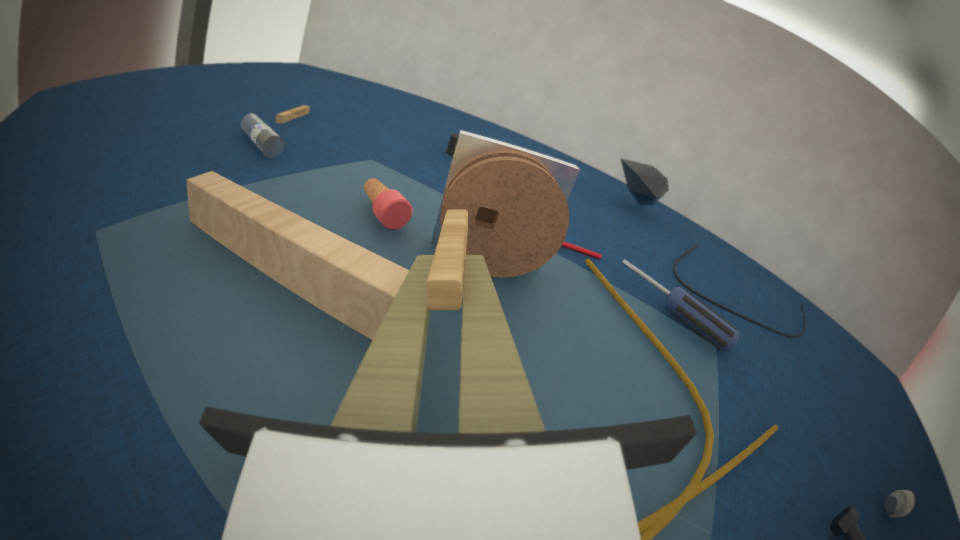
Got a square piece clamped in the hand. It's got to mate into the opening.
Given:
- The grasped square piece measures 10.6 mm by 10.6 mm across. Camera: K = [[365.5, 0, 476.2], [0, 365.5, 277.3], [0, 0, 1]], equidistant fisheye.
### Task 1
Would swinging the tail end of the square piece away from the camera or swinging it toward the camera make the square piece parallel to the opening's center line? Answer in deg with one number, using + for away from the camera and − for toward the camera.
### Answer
6
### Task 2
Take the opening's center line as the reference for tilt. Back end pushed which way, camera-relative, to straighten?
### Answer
Away from the camera.
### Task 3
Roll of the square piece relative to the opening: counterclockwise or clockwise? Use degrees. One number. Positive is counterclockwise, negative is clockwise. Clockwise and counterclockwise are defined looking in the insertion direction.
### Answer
16
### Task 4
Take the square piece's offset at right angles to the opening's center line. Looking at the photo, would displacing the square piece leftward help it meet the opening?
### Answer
No
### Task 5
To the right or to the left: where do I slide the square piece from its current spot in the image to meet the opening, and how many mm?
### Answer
To the right, 15 mm
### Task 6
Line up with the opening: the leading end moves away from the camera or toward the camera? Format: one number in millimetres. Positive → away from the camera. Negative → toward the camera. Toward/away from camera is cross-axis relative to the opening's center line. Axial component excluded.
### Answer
2
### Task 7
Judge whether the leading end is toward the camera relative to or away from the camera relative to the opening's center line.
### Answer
toward
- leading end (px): (457, 219)
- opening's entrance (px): (486, 218)
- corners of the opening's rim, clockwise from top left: (479, 205), (499, 211), (493, 229), (473, 224)
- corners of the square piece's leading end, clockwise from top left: (446, 209), (467, 209), (468, 229), (446, 229)
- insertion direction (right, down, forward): [0.00, -0.55, 0.84]
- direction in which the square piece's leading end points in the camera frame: [0.01, -0.45, 0.89]
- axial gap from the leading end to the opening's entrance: 8 mm
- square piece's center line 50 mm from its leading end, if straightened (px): (451, 274)
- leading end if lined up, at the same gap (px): (486, 224)
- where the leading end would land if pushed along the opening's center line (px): (458, 213)
